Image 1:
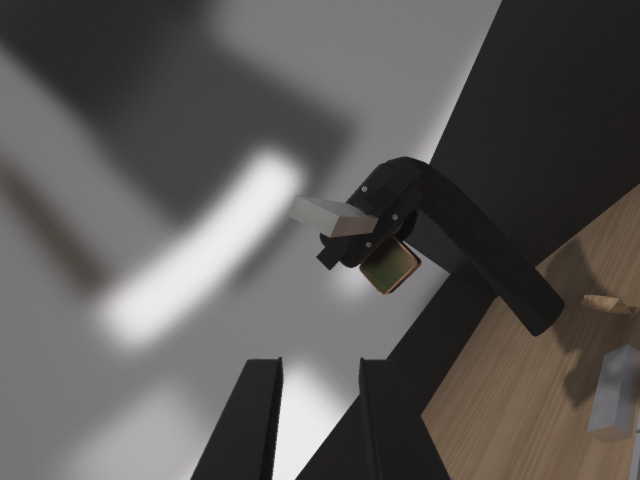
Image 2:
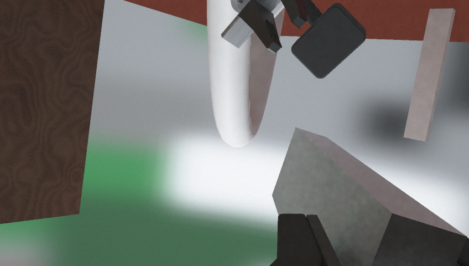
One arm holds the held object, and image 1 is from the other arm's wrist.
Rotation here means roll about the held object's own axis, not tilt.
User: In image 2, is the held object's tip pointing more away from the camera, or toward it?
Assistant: Away
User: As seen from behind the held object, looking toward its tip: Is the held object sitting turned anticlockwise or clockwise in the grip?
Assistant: Clockwise
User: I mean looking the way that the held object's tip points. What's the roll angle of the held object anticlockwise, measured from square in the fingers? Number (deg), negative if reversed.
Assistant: -18
